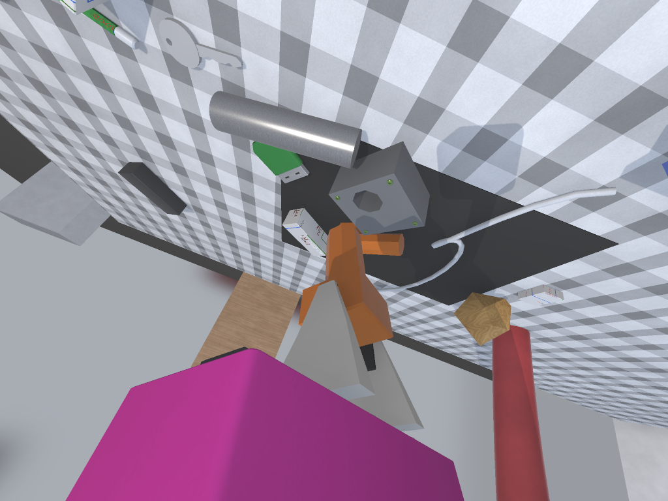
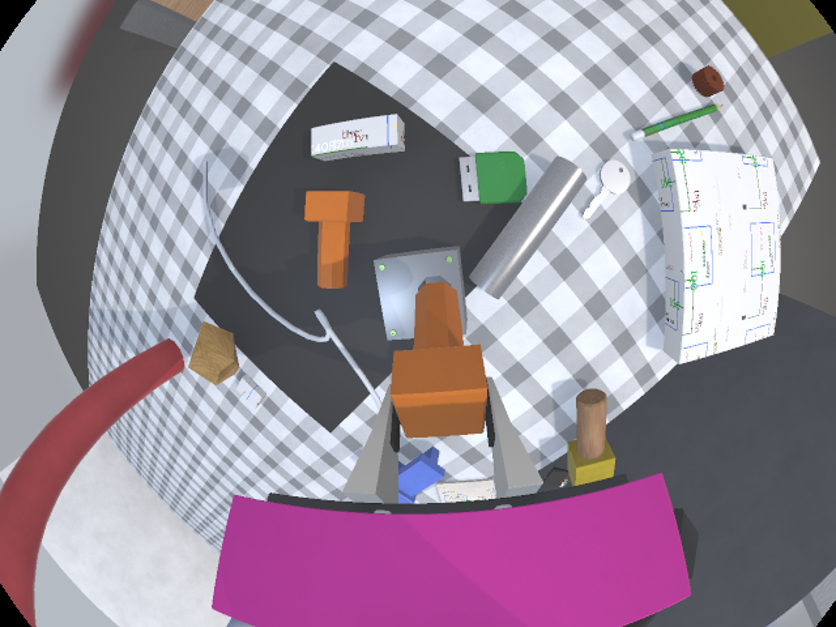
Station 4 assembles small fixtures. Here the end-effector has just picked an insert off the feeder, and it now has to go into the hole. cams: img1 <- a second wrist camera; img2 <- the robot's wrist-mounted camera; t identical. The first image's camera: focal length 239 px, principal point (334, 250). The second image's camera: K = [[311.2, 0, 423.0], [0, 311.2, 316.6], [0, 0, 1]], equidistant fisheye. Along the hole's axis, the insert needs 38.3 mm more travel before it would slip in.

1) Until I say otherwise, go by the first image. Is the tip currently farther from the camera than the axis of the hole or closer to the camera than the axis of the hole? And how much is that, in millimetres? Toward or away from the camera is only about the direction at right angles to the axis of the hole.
1 mm closer
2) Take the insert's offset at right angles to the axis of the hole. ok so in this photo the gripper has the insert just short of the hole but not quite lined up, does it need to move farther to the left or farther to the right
farther to the right
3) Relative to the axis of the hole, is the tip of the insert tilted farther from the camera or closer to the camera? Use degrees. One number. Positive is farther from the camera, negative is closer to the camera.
22
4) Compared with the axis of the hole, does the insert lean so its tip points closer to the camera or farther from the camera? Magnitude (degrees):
22 deg farther
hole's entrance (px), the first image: (367, 201)
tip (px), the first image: (343, 237)
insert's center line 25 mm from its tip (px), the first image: (344, 263)
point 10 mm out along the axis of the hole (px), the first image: (364, 211)
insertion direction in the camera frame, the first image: [0.31, -0.83, 0.46]
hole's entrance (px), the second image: (435, 293)
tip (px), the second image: (437, 299)
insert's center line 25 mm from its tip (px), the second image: (438, 332)
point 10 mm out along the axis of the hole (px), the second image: (433, 296)
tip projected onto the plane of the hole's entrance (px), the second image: (443, 284)
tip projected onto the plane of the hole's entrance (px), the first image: (358, 197)
